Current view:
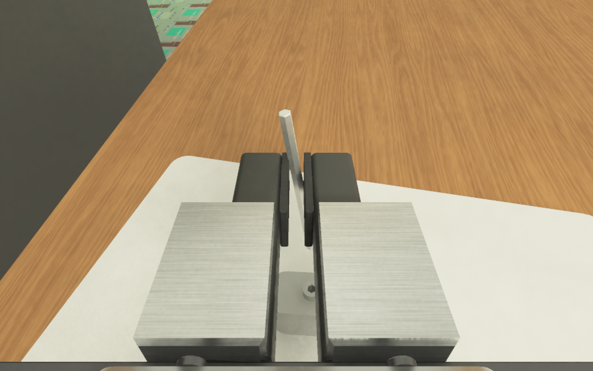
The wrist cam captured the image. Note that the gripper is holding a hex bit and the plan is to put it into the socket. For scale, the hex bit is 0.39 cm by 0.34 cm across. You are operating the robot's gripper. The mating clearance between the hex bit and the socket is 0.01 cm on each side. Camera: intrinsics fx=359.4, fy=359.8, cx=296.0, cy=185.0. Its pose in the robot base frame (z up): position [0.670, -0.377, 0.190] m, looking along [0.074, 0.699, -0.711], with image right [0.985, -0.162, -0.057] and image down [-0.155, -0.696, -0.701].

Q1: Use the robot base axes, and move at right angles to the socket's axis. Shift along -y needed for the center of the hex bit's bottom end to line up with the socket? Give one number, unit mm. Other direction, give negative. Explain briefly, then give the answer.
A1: Move right ≈ -0.7 mm, along [0.99, -0.15, 0.00]
Move to the far side ≈ -3.0 mm, along [0.15, 0.99, 0.00]
y: -0.7 × -0.15 + -3.0 × 0.99 = -2.9 mm
Answer: 2.9
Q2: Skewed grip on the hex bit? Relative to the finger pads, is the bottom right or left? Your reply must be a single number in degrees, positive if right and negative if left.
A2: 8
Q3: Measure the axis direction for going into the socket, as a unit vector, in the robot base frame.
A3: [0.00, 0.00, -1.00]
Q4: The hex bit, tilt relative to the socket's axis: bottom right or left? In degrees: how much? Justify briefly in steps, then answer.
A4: Bottom at (310, 246)
50 mm back along its center line: (294, 162)
If it were straight, that would be at (306, 159)
The difference has a component of 12.4 px left
At about 3.0 px/mm, that's 12.4 / 3.0 = 4.1 mm
Its top leans asin(4.1 / 50) = 5° that way, so its bottom points right
Answer: Right, 5°
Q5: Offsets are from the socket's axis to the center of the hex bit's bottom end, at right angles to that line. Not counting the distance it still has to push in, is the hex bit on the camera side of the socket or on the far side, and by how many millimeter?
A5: On the far side, 3.0 mm.
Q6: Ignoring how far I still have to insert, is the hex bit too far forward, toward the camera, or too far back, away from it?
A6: It's too far back.
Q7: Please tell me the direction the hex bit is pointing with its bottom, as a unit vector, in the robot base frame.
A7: [0.08, 0.01, -1.00]
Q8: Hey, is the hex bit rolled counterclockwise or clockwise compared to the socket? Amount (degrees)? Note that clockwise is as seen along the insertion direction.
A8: Unclear from this view: probably between 3° clockwise and 29° counterclockwise. I'd look again from closer, or from another side.
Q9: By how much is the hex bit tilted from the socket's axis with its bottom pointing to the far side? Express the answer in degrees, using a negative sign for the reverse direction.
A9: 1
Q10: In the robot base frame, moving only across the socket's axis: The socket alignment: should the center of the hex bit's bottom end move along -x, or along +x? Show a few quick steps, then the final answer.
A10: Move right ≈ -0.7 mm, along [0.99, -0.15, 0.00]
Move to the far side ≈ -3.0 mm, along [0.15, 0.99, 0.00]
x: -0.7 × 0.99 + -3.0 × 0.15 = -1.1 mm
Answer: -x
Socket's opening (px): (311, 288)
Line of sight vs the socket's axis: 29°
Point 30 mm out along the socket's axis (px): (309, 253)
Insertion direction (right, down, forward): [0.06, 0.70, 0.71]
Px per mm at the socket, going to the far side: 1.9
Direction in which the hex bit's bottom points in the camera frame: [0.14, 0.68, 0.72]
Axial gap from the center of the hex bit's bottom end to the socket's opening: 30.9 mm
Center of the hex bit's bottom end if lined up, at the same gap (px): (309, 252)
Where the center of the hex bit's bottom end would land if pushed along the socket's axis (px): (312, 283)
